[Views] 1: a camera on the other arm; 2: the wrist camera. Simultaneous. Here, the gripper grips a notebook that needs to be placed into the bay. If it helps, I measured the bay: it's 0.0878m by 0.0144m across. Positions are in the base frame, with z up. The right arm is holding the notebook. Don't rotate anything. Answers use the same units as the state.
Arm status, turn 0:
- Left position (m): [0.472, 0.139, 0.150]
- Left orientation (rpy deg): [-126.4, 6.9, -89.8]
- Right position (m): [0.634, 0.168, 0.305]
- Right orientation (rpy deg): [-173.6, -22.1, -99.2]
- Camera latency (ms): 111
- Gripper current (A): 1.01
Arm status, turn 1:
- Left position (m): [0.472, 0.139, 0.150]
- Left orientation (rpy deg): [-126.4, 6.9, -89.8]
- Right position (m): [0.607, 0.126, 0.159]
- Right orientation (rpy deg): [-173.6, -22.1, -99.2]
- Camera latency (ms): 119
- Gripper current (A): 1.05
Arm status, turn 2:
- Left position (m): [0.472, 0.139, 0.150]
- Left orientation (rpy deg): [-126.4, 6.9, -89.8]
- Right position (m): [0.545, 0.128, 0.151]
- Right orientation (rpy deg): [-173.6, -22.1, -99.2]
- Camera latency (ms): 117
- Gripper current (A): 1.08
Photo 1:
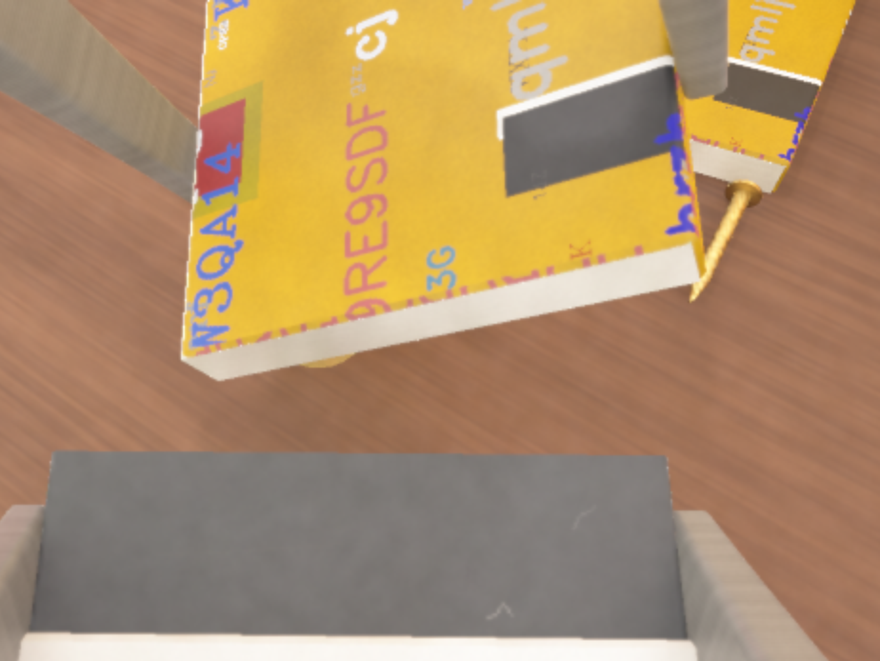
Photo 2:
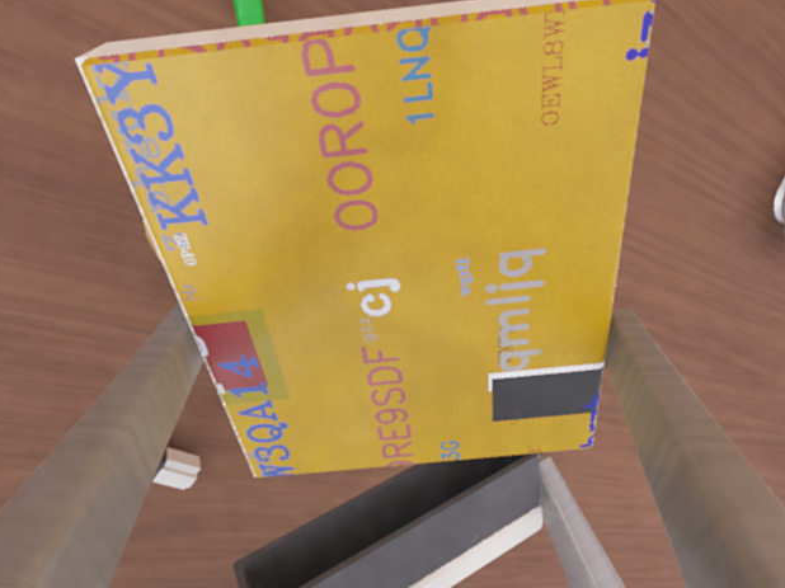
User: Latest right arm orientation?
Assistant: [-173.6, -22.1, -99.2]

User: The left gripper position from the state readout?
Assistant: [0.472, 0.139, 0.150]
